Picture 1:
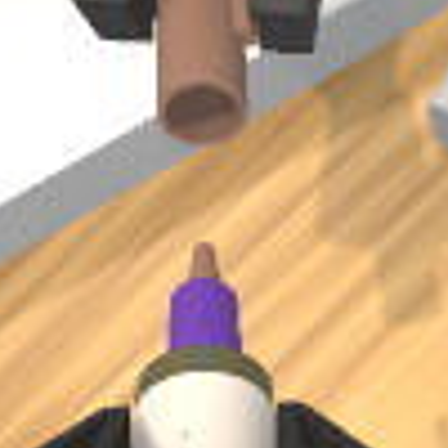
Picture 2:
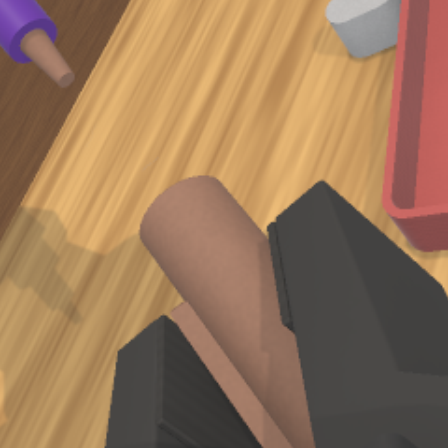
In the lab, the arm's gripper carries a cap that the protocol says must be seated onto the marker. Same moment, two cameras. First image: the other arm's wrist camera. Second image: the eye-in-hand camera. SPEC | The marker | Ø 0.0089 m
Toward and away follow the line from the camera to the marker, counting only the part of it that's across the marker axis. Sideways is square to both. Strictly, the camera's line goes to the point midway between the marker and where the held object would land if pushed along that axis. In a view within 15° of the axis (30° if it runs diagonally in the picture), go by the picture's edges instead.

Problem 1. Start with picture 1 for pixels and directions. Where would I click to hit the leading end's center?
(202, 114)
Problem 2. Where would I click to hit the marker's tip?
(204, 250)
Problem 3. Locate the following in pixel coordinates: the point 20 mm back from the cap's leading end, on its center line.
(199, 15)
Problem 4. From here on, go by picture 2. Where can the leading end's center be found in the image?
(181, 211)
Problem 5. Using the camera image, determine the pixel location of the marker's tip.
(66, 79)
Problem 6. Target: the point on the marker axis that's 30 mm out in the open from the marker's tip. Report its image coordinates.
(193, 227)
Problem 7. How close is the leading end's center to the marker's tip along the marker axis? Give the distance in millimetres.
27.4 mm
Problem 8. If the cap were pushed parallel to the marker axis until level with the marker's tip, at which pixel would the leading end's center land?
(66, 78)
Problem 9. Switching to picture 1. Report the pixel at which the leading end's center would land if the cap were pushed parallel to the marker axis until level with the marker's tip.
(202, 249)
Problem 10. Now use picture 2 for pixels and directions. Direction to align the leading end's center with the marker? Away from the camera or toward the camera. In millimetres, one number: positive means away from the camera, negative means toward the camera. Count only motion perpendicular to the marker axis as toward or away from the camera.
0.3
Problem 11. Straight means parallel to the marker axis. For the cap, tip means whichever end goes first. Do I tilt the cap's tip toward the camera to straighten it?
Yes.
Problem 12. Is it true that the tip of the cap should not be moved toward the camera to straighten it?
No
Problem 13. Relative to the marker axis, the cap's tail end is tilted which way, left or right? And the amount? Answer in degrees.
Left, 2°
